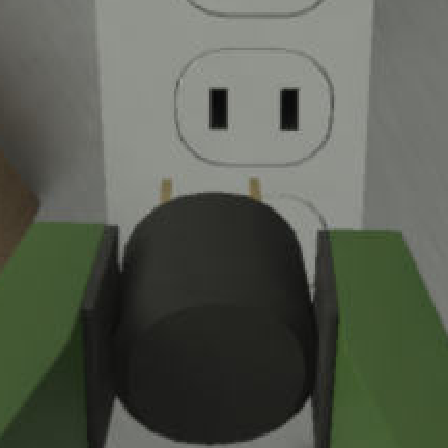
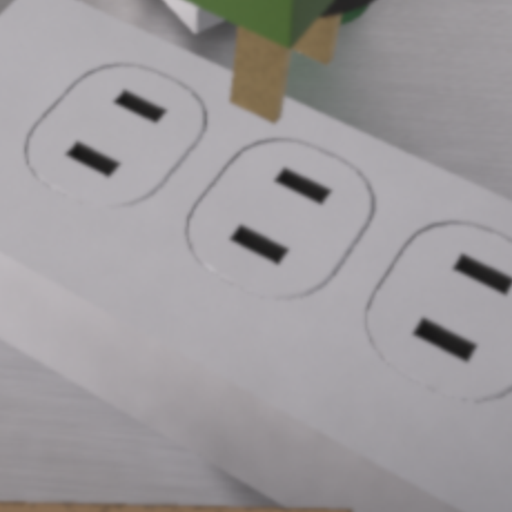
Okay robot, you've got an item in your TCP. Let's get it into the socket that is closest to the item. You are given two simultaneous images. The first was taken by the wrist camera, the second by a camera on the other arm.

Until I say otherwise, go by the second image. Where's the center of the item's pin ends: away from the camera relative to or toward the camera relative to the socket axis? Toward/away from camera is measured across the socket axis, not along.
Toward

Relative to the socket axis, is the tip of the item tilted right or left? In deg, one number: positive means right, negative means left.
-2

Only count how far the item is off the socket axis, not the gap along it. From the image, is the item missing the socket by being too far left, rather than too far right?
Yes

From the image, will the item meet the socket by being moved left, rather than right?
No

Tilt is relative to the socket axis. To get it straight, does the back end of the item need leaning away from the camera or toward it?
Toward the camera

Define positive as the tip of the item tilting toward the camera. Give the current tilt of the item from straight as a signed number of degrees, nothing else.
4
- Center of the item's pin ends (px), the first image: [210, 197]
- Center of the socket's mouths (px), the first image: [254, 109]
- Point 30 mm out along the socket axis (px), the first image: [252, 183]
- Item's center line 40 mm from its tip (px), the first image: [216, 365]
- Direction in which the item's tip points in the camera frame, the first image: [-0.07, -0.36, 0.93]
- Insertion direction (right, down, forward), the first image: [-0.01, -0.36, 0.93]
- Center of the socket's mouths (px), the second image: [281, 214]
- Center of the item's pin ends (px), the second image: [281, 82]
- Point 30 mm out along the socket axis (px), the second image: [299, 69]
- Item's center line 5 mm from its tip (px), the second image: [286, 51]
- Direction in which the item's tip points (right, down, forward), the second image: [-0.04, 0.69, 0.73]
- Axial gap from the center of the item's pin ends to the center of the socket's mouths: 34 mm
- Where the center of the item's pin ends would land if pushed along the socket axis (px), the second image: [263, 245]
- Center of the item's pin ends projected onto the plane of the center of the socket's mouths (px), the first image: [220, 112]
